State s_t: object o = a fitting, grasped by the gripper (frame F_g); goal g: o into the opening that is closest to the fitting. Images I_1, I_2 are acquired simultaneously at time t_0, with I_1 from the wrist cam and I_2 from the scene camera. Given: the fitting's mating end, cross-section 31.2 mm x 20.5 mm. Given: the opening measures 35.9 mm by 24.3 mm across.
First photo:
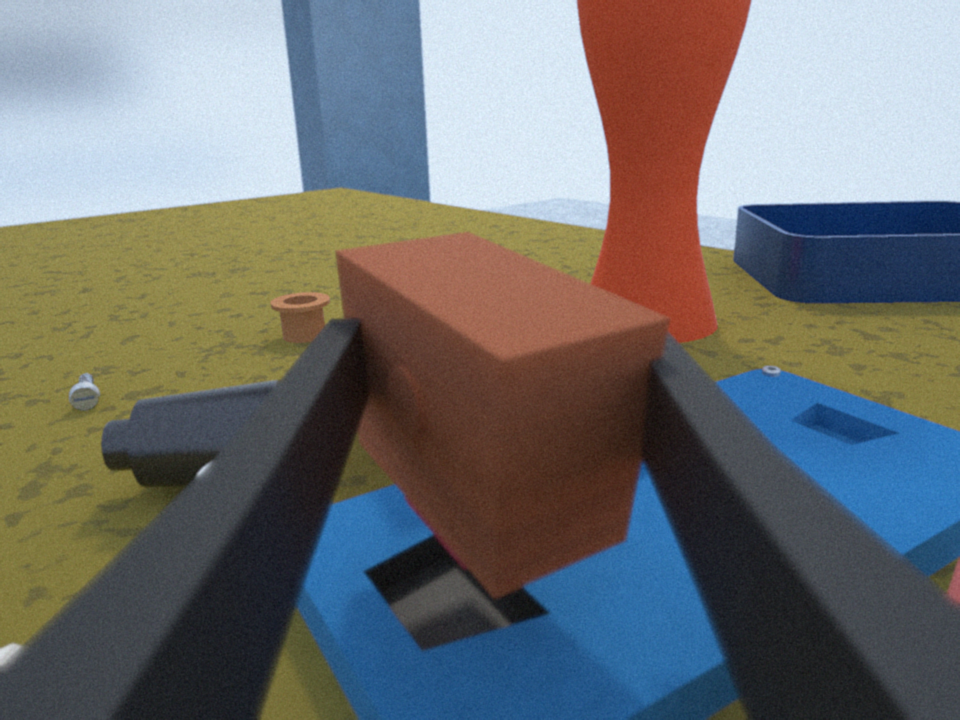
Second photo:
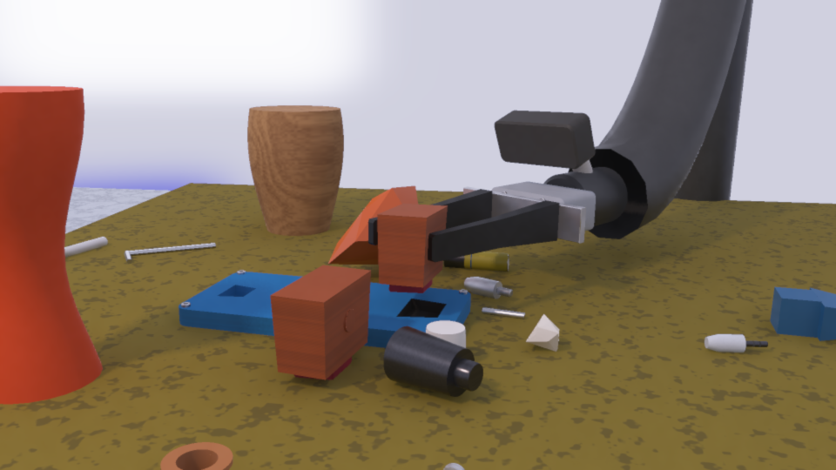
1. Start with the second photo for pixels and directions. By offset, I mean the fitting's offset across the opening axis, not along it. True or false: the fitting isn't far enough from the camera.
False
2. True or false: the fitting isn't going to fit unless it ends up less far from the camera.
True
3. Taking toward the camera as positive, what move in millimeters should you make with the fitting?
2 mm
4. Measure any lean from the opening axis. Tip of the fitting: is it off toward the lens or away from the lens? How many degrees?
Toward the lens, 4°
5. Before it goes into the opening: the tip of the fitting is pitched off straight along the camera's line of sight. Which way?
Toward the lens
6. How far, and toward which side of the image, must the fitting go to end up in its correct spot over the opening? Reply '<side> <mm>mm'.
right 7mm
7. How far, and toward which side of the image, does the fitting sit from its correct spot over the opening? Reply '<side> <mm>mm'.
left 7mm
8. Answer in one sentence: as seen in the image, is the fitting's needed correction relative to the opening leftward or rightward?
Its needed correction is rightward.
